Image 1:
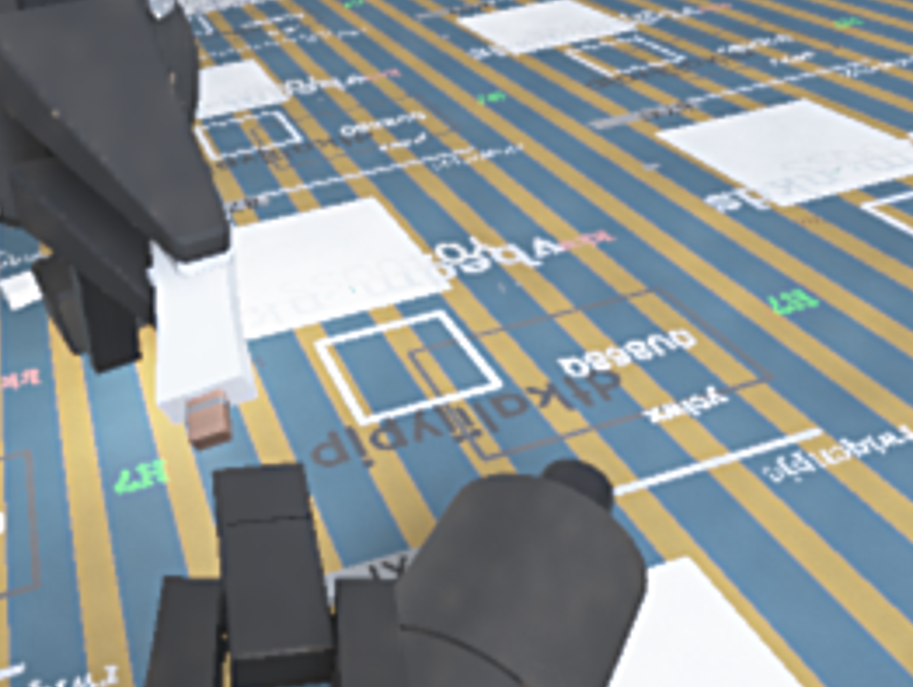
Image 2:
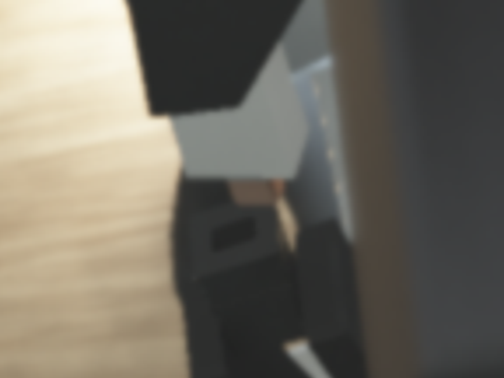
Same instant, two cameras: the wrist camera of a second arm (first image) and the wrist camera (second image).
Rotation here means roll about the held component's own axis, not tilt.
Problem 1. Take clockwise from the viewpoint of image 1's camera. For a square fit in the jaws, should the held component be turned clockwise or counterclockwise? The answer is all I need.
clockwise
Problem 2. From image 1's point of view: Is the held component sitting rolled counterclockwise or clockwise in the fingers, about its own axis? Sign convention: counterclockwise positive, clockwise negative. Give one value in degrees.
22.2
